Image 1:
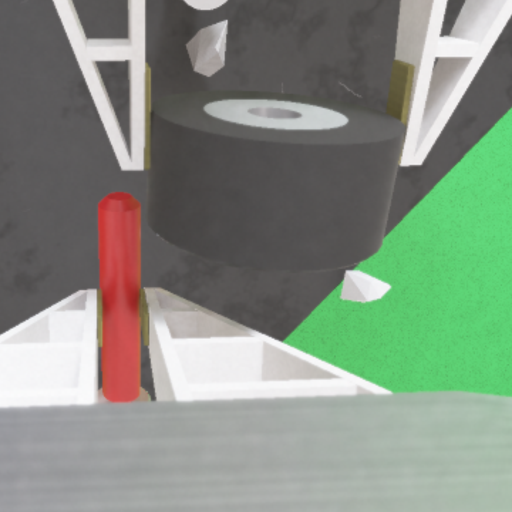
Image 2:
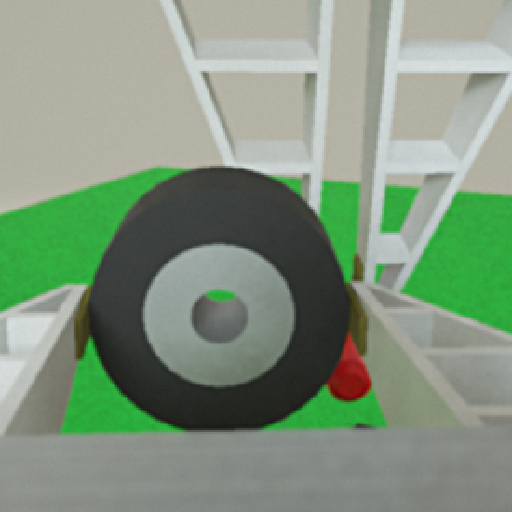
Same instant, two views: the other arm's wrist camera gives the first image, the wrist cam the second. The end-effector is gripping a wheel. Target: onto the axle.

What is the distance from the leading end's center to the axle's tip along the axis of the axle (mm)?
1.9
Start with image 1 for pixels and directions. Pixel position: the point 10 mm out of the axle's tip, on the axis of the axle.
(118, 152)
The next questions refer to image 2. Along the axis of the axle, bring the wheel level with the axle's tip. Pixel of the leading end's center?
(221, 274)
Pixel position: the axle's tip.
(351, 385)
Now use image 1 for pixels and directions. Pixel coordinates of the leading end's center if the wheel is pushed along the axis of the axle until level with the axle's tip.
(259, 234)
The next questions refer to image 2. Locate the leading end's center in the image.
(221, 277)
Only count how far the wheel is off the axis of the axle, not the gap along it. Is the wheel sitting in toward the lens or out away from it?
in
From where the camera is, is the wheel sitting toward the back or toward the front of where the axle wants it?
front
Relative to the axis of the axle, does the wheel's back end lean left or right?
left
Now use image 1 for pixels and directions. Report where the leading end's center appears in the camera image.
(260, 224)
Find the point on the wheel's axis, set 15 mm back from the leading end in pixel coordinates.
(270, 148)
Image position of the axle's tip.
(119, 196)
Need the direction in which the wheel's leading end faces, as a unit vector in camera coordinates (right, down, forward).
[-0.05, 0.93, 0.38]
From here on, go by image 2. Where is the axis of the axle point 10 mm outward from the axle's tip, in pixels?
(360, 407)
